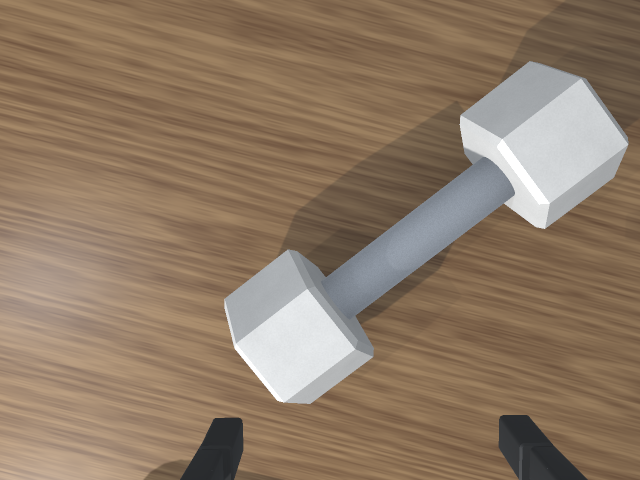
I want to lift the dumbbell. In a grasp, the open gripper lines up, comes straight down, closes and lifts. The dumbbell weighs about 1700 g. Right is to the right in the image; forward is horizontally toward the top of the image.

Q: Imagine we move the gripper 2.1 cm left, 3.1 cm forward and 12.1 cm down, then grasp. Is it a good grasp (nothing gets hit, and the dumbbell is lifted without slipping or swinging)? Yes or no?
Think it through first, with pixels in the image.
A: Open fingertips: (239, 255) and (378, 252)
Their height above the table: 3.7 cm
Way in: a finger hits the dumbbell at (391, 263).
Answer: No

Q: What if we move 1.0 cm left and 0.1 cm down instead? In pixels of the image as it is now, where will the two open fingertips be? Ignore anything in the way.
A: (205, 432) and (457, 429)
